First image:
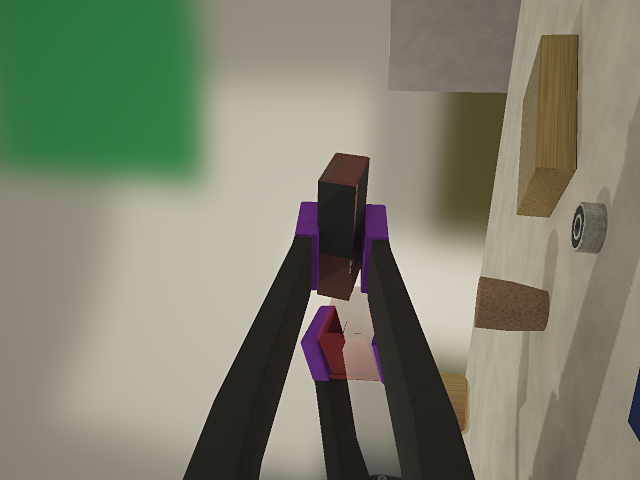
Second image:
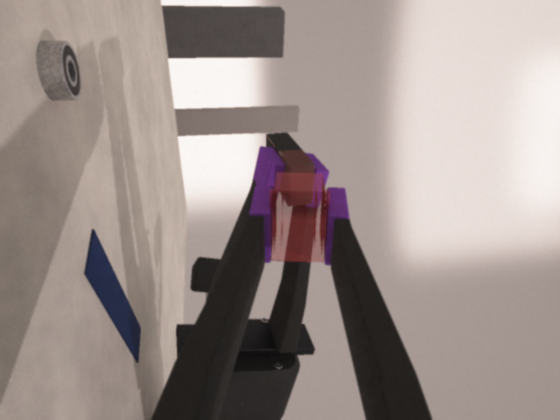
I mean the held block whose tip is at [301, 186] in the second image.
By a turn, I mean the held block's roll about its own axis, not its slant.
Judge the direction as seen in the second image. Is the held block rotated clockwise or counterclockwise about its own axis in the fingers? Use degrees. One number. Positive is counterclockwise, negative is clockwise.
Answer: +13

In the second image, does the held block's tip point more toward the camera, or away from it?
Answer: Toward

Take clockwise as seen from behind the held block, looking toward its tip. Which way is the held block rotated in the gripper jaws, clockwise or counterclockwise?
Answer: Clockwise
